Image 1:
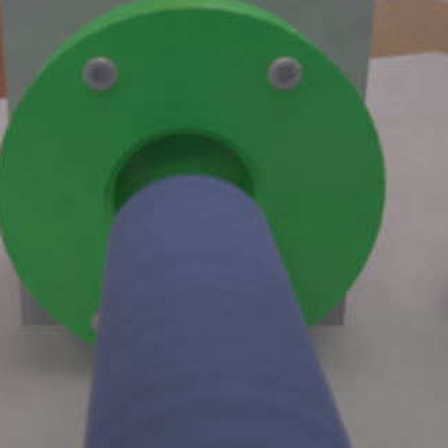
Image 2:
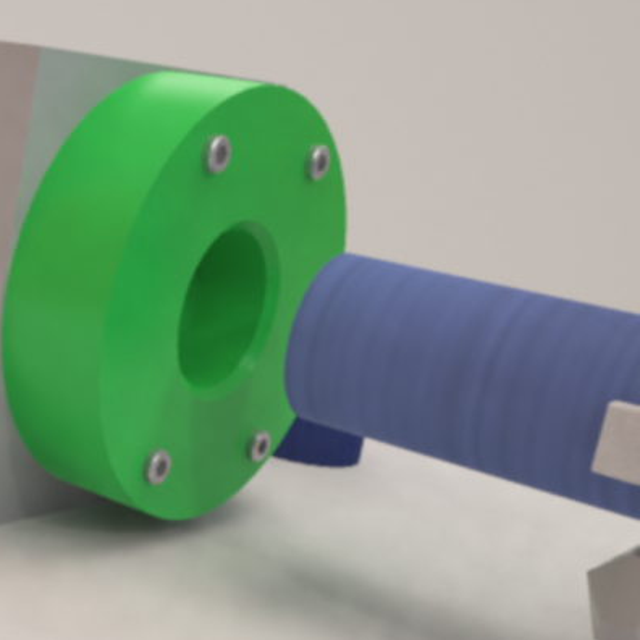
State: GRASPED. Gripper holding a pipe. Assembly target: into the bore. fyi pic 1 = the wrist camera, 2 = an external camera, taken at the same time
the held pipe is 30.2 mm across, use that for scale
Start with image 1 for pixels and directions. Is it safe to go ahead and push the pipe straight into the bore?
Yes. It's lined up and straight, so slide it straight in.
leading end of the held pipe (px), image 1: [189, 251]
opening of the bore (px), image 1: [184, 204]
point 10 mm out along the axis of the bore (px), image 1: [186, 226]
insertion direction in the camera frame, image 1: [0.00, -0.30, 0.96]
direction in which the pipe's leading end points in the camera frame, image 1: [-0.01, -0.30, 0.95]
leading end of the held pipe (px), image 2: [328, 336]
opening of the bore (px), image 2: [230, 311]
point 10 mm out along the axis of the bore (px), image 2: [278, 324]
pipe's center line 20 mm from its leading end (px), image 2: [439, 365]
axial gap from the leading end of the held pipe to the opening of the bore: 19.8 mm
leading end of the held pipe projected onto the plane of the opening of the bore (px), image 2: [230, 311]
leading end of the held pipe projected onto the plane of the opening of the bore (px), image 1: [184, 204]
